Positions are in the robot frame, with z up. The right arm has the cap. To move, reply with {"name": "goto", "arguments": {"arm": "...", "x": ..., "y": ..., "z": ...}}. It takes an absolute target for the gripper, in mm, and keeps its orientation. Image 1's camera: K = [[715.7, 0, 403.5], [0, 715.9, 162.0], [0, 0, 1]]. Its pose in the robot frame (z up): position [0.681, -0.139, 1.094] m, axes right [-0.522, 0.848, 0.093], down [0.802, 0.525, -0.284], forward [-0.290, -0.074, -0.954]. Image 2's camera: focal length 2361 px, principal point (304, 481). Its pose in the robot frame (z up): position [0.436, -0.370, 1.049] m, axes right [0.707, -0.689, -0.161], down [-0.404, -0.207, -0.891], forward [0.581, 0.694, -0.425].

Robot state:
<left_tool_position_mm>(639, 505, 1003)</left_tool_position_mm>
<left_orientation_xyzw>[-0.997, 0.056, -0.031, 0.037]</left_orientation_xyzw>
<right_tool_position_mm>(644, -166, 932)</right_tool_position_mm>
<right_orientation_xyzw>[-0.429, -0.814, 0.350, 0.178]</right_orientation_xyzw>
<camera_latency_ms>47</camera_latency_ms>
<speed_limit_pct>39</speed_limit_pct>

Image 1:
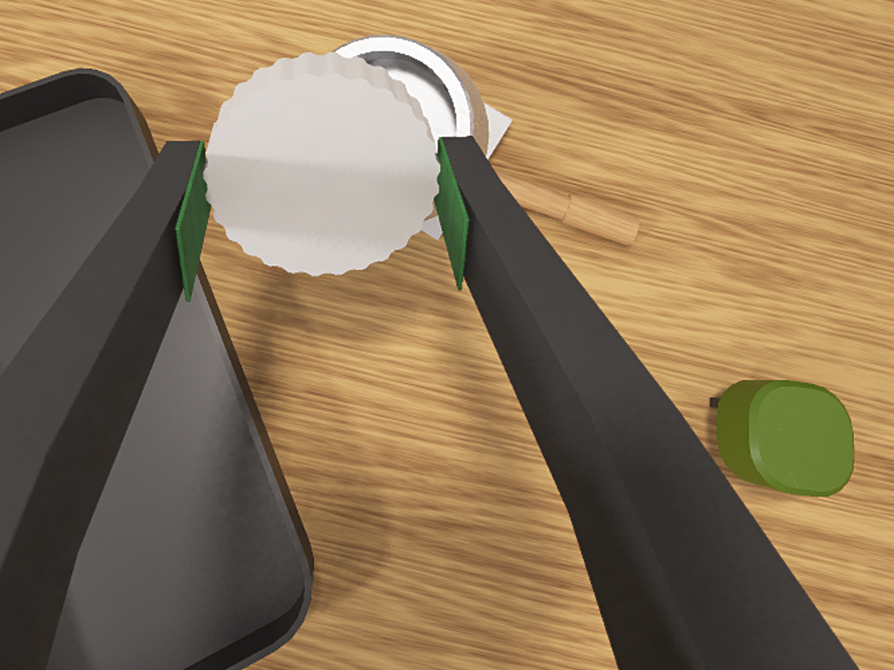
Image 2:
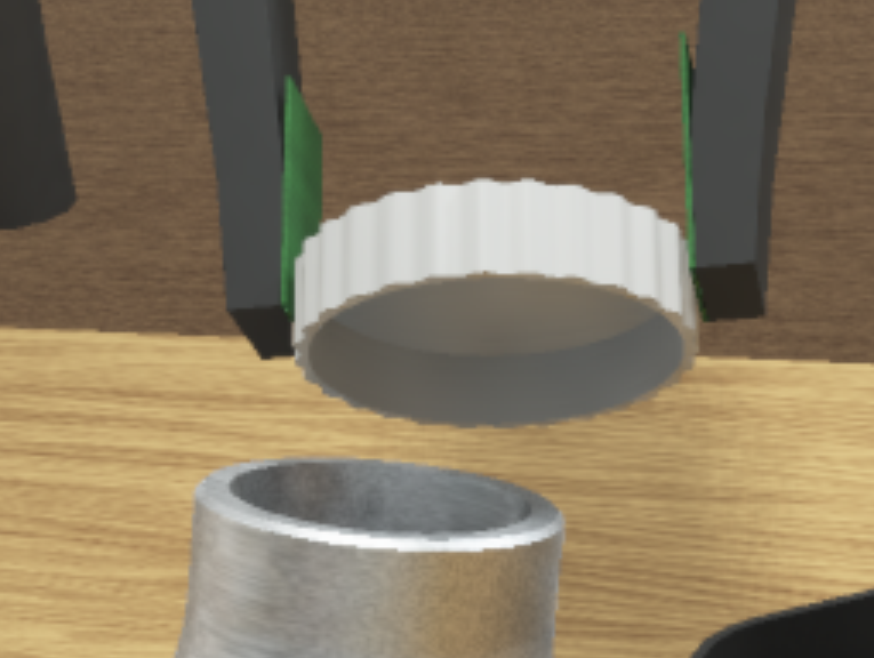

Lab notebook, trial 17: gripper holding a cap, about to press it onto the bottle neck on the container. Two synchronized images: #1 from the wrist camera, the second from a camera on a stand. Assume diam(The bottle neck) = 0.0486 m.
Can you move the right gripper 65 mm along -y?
{"name": "goto", "arguments": {"arm": "right", "x": 644, "y": -231, "z": 932}}
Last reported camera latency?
47 ms
